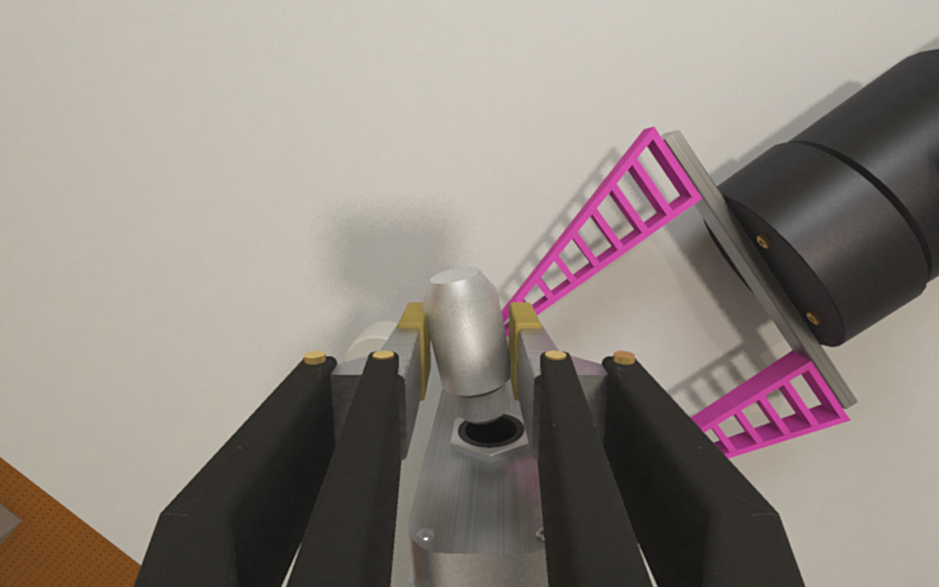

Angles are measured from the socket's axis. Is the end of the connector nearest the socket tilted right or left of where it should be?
right

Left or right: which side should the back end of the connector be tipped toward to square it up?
Right

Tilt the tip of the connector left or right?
Left

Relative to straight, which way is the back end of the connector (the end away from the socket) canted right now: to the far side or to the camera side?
Camera side

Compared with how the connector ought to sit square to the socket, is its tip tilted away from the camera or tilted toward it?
Away from the camera

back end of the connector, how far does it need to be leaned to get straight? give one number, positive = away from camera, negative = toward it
+3°

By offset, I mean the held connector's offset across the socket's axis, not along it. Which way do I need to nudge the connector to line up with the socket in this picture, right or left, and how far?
Right, 1.6 mm

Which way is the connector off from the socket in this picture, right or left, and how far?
Left, 1.6 mm

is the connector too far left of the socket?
yes

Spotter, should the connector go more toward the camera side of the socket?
No
